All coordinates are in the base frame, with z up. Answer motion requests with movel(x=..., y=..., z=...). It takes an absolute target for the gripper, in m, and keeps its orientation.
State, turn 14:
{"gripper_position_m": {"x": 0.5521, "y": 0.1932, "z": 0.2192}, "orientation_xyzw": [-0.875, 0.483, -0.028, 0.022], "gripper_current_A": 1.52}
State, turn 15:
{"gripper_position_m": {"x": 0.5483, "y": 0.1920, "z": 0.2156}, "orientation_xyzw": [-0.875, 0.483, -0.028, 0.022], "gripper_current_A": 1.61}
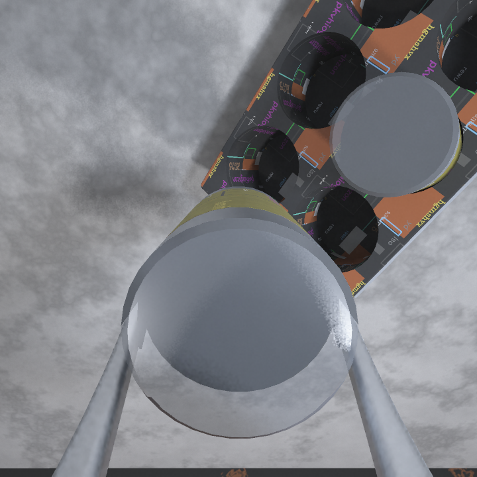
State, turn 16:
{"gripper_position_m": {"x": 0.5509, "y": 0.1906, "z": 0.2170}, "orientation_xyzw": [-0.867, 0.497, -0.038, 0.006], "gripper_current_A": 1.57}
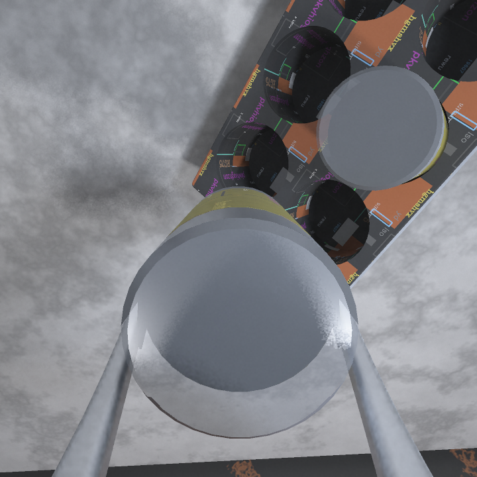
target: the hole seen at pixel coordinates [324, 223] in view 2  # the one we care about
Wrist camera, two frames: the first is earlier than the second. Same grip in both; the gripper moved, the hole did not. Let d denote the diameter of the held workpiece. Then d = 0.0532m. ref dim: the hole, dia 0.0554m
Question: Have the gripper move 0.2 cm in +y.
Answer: movel(x=0.5509, y=0.1926, z=0.2170)
